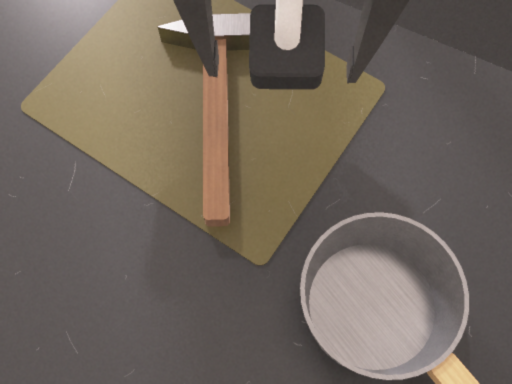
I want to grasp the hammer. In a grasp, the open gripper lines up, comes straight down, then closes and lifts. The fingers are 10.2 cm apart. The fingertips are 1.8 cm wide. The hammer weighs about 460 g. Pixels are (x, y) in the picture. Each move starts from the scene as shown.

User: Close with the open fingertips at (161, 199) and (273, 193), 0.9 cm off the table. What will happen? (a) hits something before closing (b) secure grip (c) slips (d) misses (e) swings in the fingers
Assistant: e

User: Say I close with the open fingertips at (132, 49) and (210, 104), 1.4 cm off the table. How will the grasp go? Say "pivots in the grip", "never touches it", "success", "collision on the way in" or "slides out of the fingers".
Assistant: collision on the way in
